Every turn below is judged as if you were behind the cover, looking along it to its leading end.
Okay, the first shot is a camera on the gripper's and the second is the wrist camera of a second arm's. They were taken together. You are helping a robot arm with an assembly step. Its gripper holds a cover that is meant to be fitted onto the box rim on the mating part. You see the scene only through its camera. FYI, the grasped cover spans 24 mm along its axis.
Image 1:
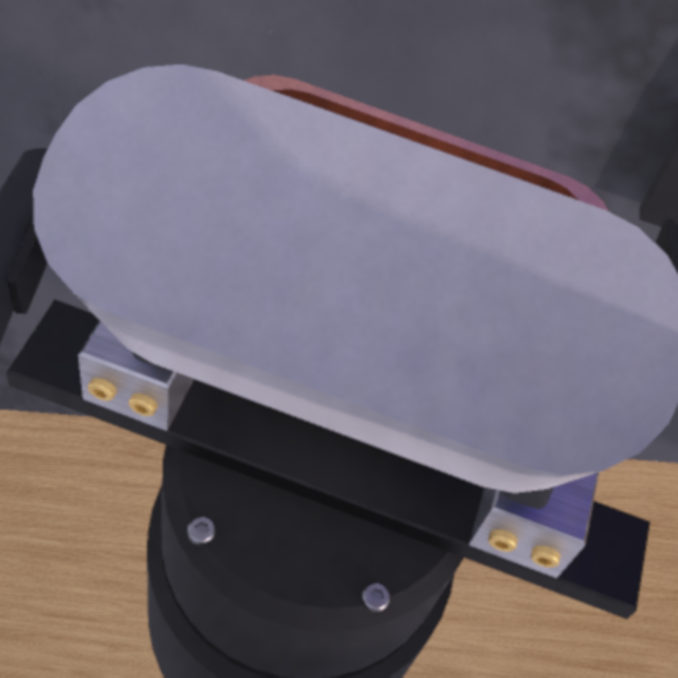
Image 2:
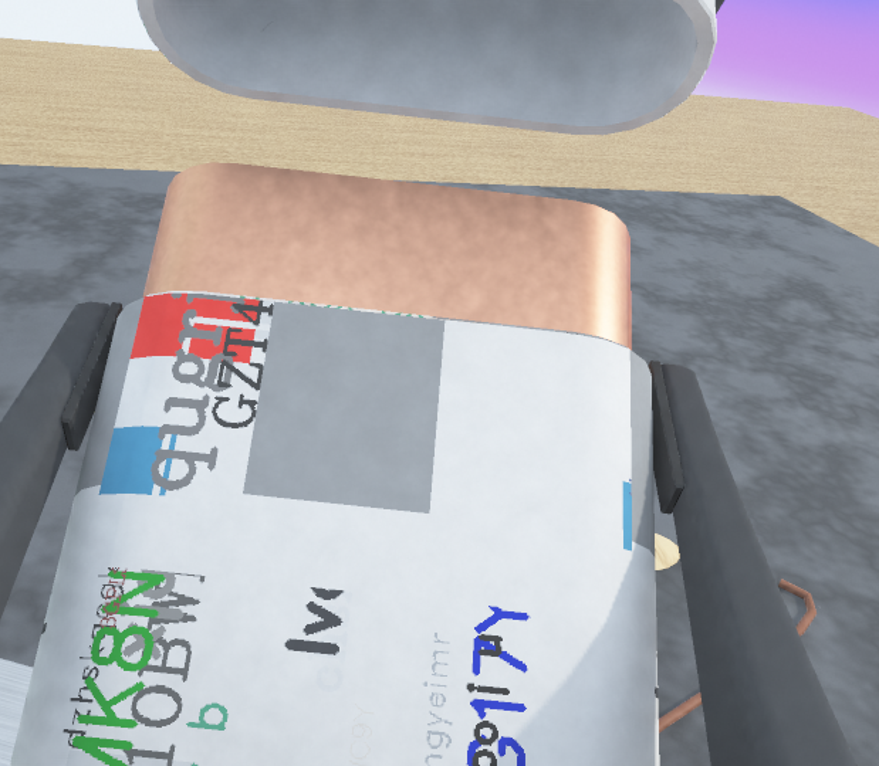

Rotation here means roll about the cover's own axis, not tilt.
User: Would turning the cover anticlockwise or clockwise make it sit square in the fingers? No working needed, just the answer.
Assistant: anticlockwise
